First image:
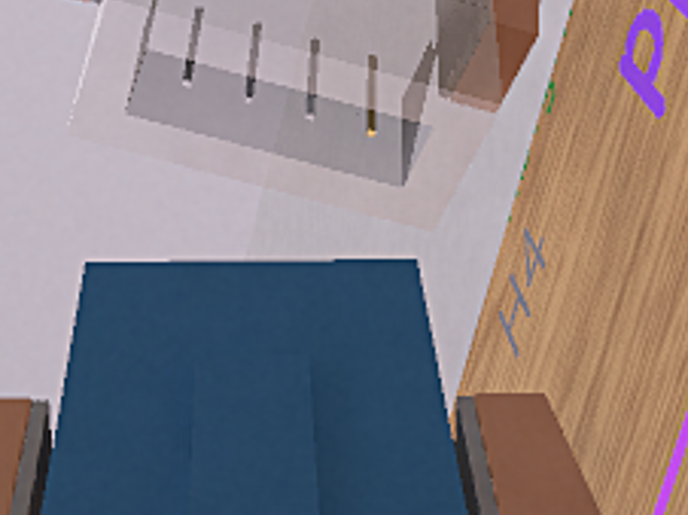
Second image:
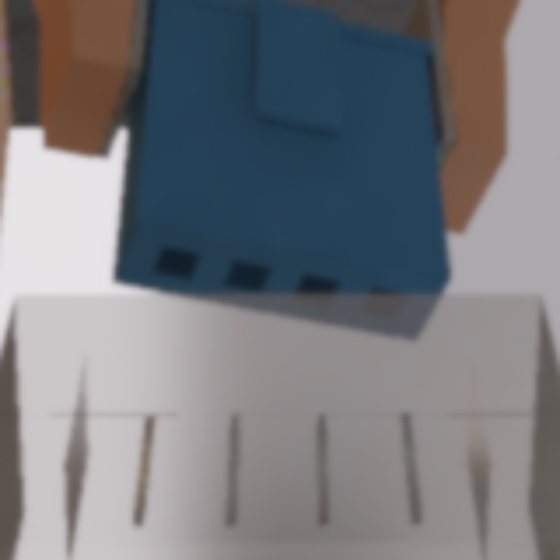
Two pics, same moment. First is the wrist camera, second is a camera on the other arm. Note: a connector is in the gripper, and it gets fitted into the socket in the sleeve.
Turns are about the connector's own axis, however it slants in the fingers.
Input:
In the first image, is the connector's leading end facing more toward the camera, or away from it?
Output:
Away
